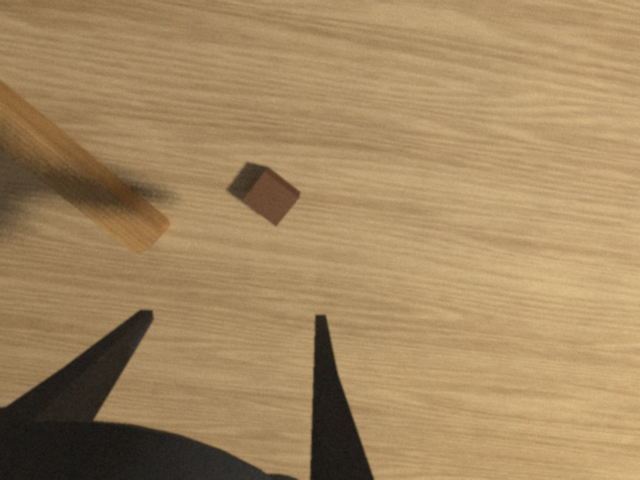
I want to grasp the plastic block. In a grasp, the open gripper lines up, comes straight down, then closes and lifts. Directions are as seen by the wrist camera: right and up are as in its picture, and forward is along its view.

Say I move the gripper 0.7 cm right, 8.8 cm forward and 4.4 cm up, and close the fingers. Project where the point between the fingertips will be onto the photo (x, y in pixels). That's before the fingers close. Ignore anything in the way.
(276, 219)

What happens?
The fingers miss it, and close on air.
